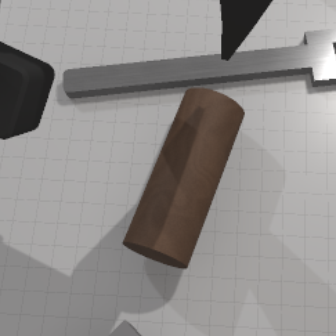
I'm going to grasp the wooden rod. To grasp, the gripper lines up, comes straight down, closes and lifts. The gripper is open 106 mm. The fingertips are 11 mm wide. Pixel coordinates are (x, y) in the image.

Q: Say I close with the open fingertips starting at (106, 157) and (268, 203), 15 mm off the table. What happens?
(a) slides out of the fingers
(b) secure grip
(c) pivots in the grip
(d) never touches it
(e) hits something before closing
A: b
